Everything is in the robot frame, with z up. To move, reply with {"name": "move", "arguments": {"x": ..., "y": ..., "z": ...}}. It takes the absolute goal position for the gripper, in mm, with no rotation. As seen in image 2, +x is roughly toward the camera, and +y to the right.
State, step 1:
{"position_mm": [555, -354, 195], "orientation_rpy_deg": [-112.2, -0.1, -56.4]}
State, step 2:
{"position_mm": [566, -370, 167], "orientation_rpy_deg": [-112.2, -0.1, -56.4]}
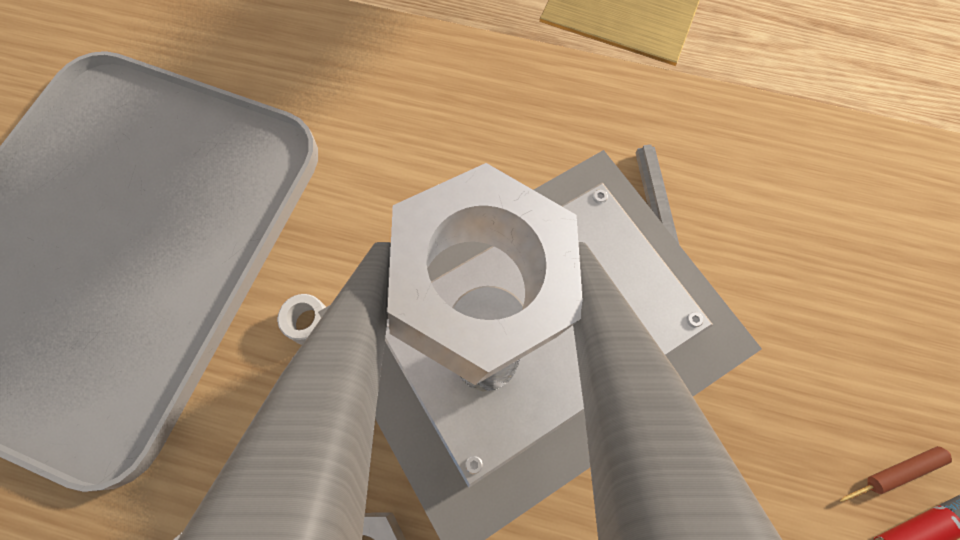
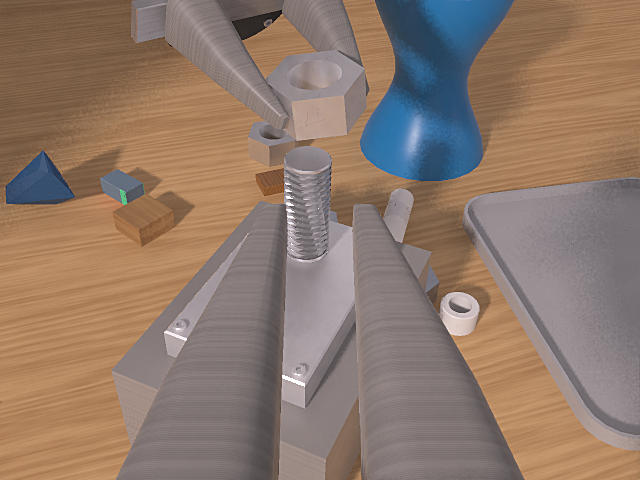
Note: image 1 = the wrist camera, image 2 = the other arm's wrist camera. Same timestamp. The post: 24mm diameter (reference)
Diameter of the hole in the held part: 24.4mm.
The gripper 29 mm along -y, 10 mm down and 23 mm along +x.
{"name": "move", "arguments": {"x": 589, "y": -399, "z": 157}}
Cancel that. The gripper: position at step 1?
[555, -354, 195]
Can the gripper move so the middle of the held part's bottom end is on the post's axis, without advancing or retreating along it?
{"name": "move", "arguments": {"x": 566, "y": -375, "z": 167}}
